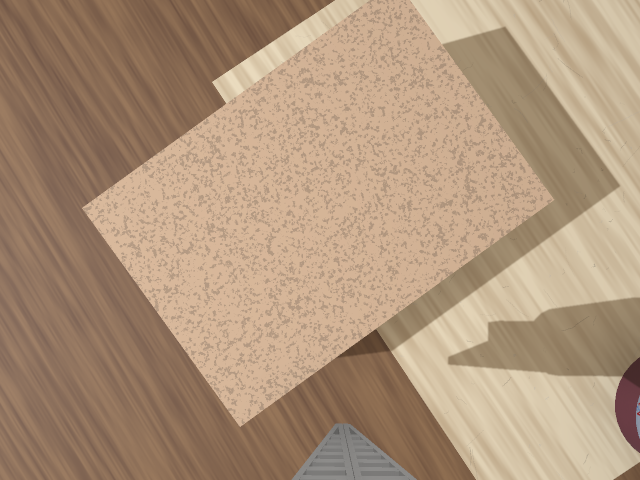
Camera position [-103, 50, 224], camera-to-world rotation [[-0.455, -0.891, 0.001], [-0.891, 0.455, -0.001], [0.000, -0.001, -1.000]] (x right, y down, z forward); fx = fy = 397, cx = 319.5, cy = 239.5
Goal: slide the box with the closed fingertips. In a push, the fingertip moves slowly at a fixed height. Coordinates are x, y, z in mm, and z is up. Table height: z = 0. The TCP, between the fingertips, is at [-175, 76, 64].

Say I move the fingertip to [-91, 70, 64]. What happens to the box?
It slides, and turns clockwise by about 25° (seen from above).

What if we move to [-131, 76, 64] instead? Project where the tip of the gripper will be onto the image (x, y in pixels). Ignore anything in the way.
[293, 331]
